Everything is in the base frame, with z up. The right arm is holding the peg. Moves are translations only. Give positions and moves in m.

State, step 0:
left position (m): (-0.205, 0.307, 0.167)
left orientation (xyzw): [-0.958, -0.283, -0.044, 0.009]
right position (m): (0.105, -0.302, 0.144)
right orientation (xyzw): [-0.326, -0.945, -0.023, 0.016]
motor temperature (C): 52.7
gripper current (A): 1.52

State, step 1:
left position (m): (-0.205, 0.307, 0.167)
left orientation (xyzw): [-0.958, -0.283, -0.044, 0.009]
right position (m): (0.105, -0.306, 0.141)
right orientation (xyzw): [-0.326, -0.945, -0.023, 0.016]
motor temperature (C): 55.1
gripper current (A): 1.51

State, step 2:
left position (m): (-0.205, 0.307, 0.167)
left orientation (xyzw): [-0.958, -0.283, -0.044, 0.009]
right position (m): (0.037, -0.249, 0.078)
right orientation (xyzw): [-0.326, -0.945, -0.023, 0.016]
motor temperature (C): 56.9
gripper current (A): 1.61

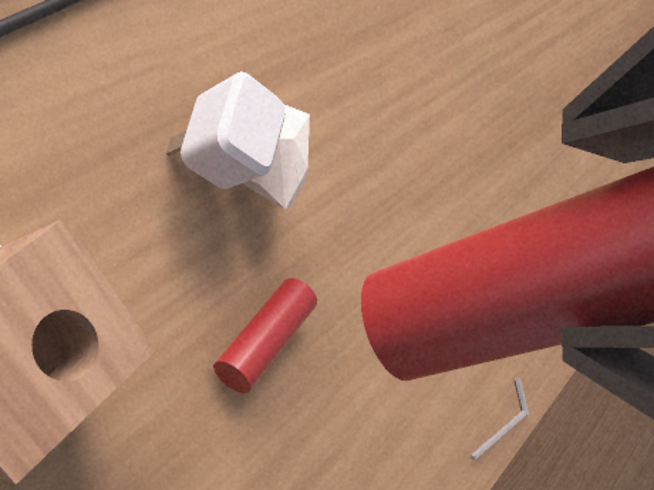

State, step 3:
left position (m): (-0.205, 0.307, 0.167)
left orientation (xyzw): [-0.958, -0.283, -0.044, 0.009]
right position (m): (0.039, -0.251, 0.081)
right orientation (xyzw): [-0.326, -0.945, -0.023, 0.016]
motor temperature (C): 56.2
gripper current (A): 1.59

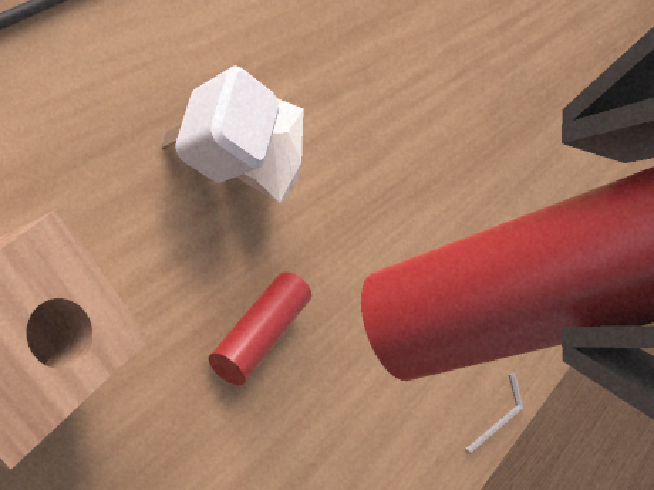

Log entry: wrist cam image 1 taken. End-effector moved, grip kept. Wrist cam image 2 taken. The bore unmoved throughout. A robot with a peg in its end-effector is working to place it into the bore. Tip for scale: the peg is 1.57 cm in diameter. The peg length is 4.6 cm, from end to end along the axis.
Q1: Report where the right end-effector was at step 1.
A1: (0.105, -0.306, 0.141)

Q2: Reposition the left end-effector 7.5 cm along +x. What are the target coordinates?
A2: (-0.130, 0.307, 0.167)
